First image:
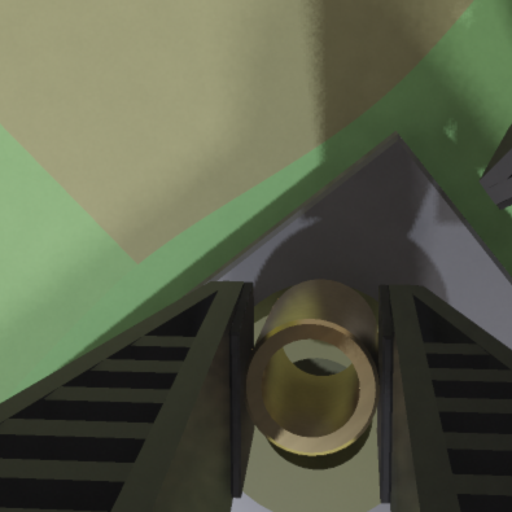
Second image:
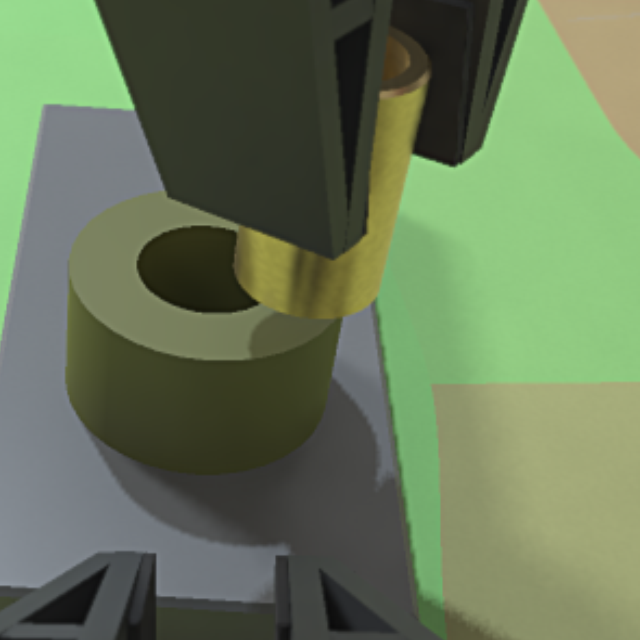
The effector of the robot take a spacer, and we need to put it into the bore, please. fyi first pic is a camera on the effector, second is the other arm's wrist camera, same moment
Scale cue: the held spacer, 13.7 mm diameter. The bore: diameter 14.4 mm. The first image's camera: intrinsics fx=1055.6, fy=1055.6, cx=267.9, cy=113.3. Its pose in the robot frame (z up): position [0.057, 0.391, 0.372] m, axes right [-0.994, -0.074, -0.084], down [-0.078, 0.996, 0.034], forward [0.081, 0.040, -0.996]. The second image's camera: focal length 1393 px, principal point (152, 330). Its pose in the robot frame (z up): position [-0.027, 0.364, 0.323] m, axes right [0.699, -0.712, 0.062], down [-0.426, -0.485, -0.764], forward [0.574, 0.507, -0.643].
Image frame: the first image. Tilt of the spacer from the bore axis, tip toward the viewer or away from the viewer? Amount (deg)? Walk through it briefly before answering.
Tip at (321, 335)
20 mm back along its center line: (312, 380)
If it were straight, that would be at (314, 383)
The difference has a component of 2.4 px toward the viewer
At about 9.72 px/mm, that's 2.4 / 9.72 = 0.2 mm
Its back end leans asin(0.2 / 20) = 1° that way, so its tip points away from the viewer
Answer: away, 1°
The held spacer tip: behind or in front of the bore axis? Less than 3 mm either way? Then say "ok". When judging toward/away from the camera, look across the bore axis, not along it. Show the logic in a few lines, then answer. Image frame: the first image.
The first image: tip at (321, 335), bore at (316, 414)
The second image: tip at (307, 271), bore at (208, 268)
Let g be the gap along the axis, d the offset away from the first image's camera, and s the offset to the right in the first image
s ≈ -0.6 mm
In the first image it looks -9.1 mm out along the axis: 0.31 g + 0.95 d + 0.01 s = -9.1
In the second image it looks 0.6 mm out along the axis: 0.8 g + 0.4 d - 0.45 s = 0.6
Solving: g = 6.2 mm, d = -11.6 mm
Answer: in front
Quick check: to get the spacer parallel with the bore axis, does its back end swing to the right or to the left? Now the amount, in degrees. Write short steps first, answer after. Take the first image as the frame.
Tip at (321, 335)
20 mm back along its center line: (312, 380)
If it were straight, that would be at (314, 383)
The difference has a component of 3.2 px to the left
At about 9.87 px/mm, that's 3.2 / 9.87 = 0.3 mm
Its back end leans asin(0.3 / 20) = 1° that way, so its tip points to the right
Answer: right, 1°
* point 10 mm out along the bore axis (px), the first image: (312, 441)
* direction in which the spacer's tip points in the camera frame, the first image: [0.10, -0.02, 0.99]
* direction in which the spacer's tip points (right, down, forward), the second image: [-0.08, 0.76, 0.64]
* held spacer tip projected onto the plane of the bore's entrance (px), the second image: (298, 324)
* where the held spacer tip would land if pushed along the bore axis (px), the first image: (323, 323)
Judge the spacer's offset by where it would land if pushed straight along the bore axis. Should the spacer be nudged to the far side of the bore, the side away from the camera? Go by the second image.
Yes
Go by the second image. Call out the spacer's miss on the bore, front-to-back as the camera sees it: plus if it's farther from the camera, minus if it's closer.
-6.9 mm
